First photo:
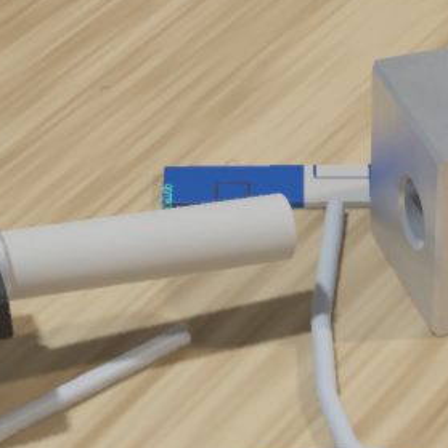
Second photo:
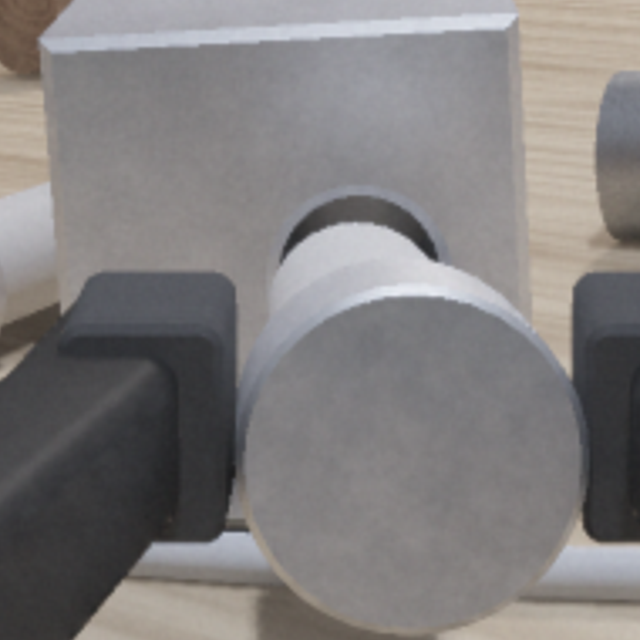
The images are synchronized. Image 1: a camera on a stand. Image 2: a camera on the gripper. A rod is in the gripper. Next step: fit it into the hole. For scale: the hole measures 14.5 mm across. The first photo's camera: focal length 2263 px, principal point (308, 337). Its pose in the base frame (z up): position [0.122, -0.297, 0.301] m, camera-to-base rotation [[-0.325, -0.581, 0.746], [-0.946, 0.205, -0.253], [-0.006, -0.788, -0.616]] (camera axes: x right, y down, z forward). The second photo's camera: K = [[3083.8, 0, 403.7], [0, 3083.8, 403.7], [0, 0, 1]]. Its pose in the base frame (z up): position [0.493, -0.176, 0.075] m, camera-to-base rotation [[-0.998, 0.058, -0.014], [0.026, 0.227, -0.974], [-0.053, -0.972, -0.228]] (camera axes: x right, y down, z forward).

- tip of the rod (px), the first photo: (283, 226)
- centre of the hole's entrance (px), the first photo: (411, 212)
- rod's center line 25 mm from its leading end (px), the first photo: (171, 242)
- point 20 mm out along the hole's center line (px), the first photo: (322, 229)
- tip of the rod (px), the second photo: (356, 311)
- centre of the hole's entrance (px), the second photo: (359, 277)
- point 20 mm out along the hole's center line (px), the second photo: (359, 323)
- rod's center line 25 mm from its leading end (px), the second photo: (370, 348)
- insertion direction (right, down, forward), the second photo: [-0.01, -0.23, 0.97]
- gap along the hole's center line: 28.7 mm
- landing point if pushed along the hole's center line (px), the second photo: (356, 247)
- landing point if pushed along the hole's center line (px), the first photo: (411, 202)
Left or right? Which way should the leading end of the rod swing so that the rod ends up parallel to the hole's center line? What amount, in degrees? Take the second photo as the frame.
2 degrees right
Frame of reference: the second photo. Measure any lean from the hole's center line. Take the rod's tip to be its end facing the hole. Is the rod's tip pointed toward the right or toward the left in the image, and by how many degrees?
Toward the left, 2°
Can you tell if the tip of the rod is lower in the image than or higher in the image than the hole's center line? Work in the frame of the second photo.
higher
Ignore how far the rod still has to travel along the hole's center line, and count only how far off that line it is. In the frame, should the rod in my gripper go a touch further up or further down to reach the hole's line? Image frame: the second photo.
down
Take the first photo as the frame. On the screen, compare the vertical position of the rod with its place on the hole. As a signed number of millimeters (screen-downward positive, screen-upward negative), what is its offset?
-2.2 mm
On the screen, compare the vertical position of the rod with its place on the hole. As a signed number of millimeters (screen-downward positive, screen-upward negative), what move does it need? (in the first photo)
+2.2 mm
